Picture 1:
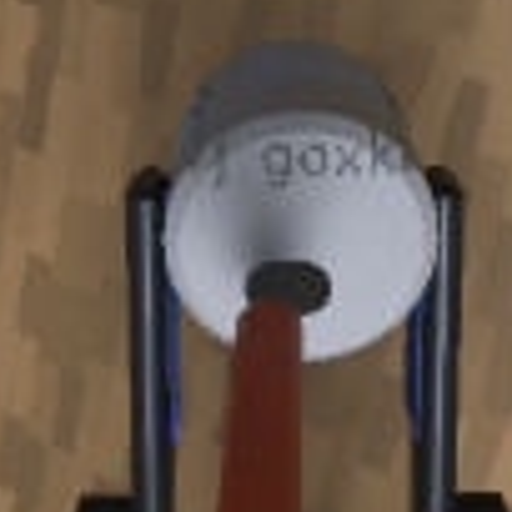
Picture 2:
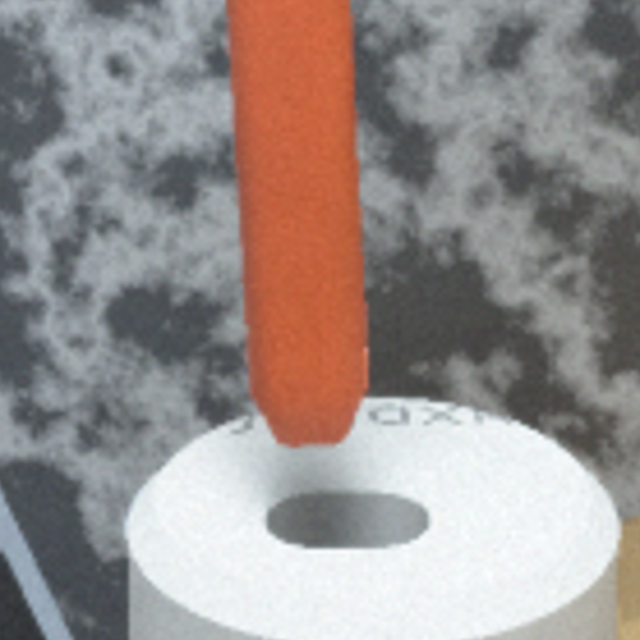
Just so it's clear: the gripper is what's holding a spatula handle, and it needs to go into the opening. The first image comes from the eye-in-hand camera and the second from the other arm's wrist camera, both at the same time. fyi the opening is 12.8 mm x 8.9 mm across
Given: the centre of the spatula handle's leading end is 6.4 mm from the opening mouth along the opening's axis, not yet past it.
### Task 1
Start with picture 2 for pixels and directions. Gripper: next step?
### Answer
Swing the spatula handle's rear end 3° right, pivoting on its leading end. Move the spatula handle 3 mm right. Then push it straight in.
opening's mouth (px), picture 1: [288, 288]
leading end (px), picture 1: [270, 309]
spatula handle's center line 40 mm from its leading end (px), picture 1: [260, 491]
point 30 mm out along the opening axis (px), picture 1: [296, 408]
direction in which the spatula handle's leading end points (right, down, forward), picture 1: [0.03, -0.30, 0.95]
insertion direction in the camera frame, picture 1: [-0.01, -0.30, 0.95]
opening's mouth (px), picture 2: [347, 518]
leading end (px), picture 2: [311, 437]
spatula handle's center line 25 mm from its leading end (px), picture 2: [294, 116]
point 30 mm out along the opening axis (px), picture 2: [346, 134]
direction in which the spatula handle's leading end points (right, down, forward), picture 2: [0.05, 0.99, 0.11]
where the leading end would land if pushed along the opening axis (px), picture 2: [312, 517]
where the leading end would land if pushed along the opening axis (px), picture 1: [269, 287]
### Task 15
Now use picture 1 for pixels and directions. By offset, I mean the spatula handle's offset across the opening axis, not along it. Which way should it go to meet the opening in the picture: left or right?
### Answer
Right
